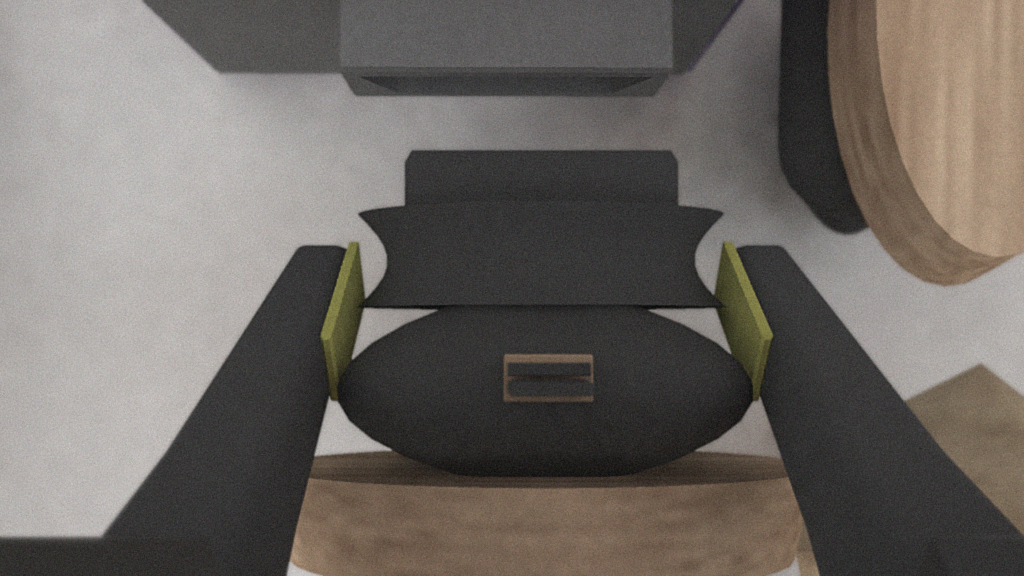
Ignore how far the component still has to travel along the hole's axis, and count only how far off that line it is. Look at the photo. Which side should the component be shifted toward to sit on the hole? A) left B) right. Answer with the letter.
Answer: A
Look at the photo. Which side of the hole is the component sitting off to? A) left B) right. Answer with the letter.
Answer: B
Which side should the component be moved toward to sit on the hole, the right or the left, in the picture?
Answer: left
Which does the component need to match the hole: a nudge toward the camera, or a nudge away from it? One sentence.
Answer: It needs a nudge toward the camera.
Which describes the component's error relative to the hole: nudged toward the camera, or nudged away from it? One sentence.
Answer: It's nudged away from the camera.
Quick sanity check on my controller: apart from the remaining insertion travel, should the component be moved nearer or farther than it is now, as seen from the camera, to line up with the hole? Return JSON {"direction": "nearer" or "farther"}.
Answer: {"direction": "nearer"}
